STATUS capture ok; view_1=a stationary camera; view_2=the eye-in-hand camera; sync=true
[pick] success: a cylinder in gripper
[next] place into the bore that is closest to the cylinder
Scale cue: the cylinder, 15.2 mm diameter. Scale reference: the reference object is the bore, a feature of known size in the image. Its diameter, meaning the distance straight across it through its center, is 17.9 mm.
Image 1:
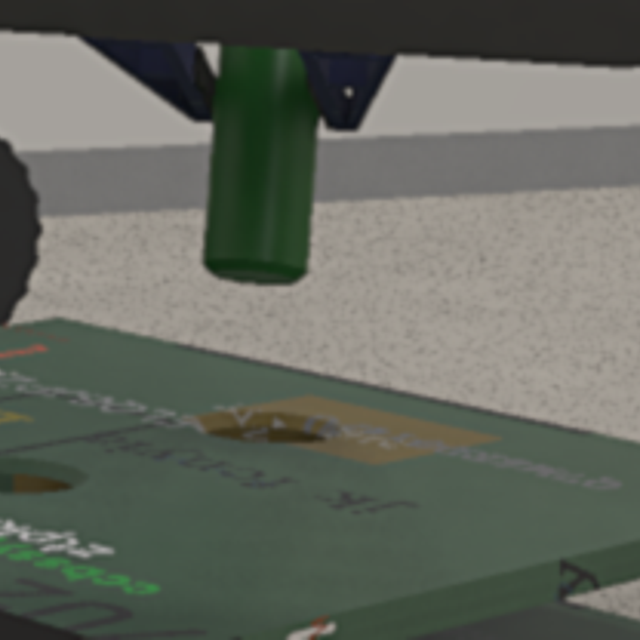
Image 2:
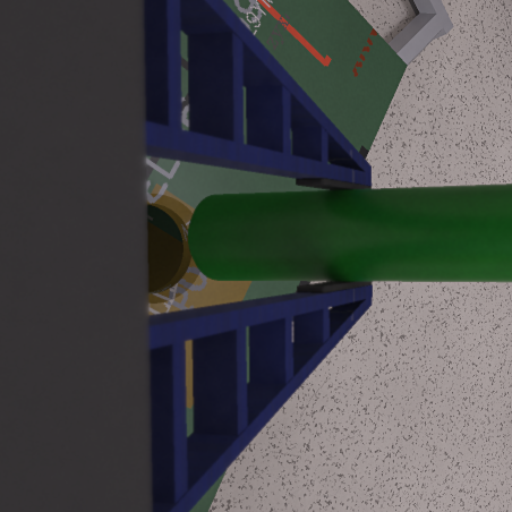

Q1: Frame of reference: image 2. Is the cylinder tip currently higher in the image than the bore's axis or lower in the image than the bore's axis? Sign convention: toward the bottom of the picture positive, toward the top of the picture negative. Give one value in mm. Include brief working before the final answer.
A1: Tip at (211, 237), bore at (155, 248)
Gap along the axis ≈ 21.2 mm
Pushed straight in, it lands at (148, 237)
Its miss has a component of 11.1 px toward the top of the picture
Scale that way ≈ 5.15 px/mm
Offset = 11.1 / 5.15 = 2.2 mm
Answer: -2.2
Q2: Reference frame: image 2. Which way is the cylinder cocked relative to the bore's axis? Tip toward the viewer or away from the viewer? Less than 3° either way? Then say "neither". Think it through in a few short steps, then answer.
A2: If it were straight, the cylinder would be seen about 33° from end-on
It's seen about 51° from end-on
Its rear end leans 51 - 33 = 18° away from the viewer, so its tip points toward the viewer
Answer: toward
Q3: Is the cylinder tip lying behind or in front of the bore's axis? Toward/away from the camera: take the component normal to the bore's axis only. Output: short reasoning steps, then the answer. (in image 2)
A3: Image 2: tip at (211, 237), bore at (155, 248)
Image 1: tip at (254, 278), bore at (266, 427)
Let g be the gap along the axis, d the offset away from image 2's camera, and s the offset downward in image 2
s ≈ -2.2 mm
In image 2 it looks 9.1 mm out along the axis: 0.49 g + 0.87 d + 0.01 s = 9.1
In image 1 it looks 20.6 mm out along the axis: 0.98 g + 0.2 d - 0.04 s = 20.6
Solving: g = 21.2 mm, d = -1.5 mm
Answer: in front
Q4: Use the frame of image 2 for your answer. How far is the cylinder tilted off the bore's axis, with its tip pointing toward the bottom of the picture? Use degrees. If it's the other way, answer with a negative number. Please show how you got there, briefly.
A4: Tip at (211, 237)
50 mm back along its center line: (476, 233)
If it were straight, that would be at (419, 238)
The difference has a component of 6.2 px toward the top of the picture
At about 6.77 px/mm, that's 6.2 / 6.77 = 0.9 mm
Its rear end leans asin(0.9 / 50) = 1° that way, so its tip points toward the bottom of the picture
Answer: +1
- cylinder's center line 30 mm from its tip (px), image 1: (269, 71)
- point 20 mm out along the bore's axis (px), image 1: (270, 286)
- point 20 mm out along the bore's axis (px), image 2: (214, 249)
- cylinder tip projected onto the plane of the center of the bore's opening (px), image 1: (249, 427)
